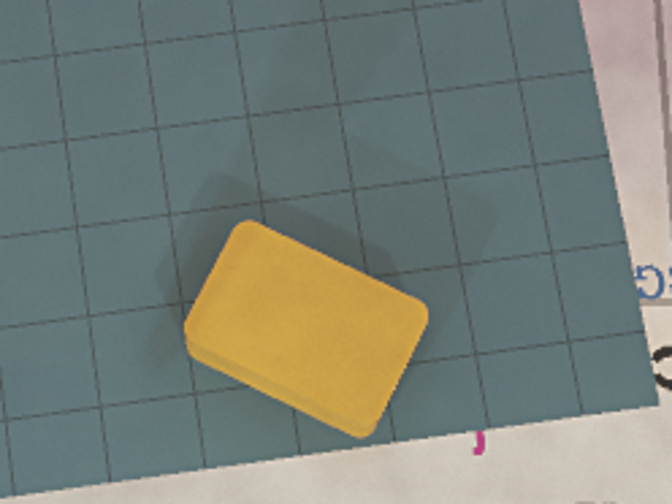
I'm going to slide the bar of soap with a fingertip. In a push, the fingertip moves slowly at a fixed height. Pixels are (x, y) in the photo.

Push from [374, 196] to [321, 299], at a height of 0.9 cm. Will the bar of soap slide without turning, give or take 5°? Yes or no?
Yes
